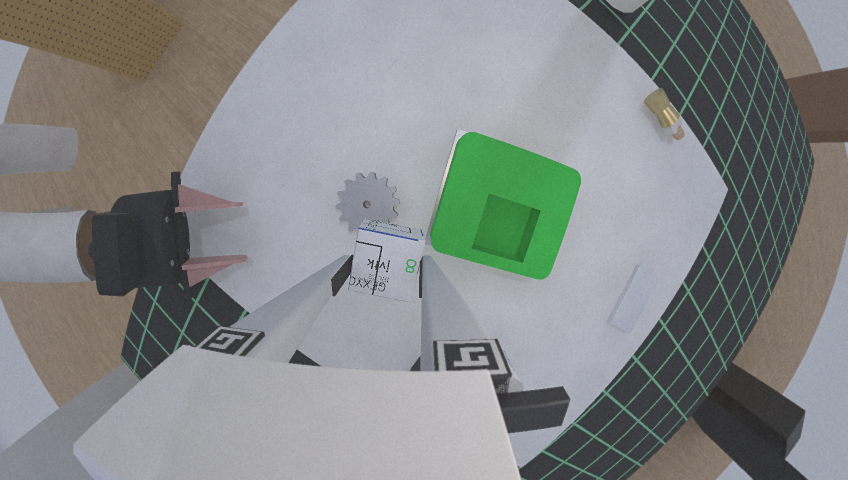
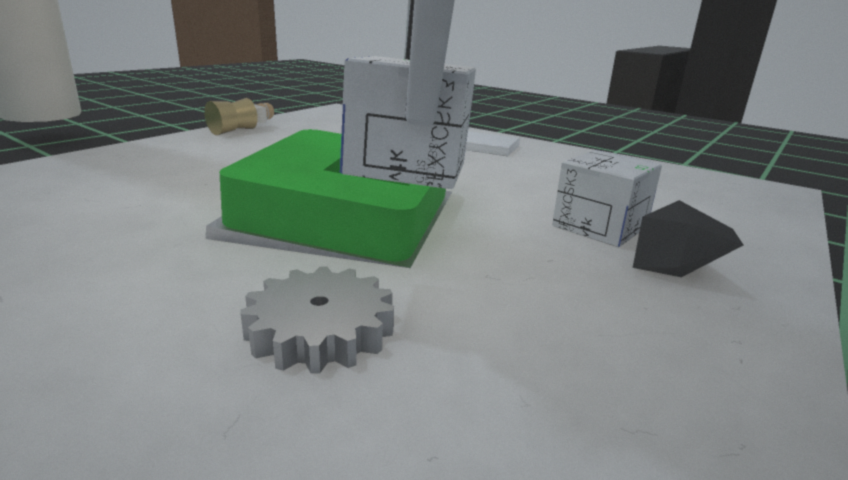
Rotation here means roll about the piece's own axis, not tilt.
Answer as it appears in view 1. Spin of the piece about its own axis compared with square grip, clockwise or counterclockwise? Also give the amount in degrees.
13° clockwise
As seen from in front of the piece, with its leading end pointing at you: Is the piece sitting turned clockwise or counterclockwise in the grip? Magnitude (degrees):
13° counterclockwise
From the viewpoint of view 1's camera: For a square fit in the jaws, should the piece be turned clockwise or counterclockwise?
counterclockwise
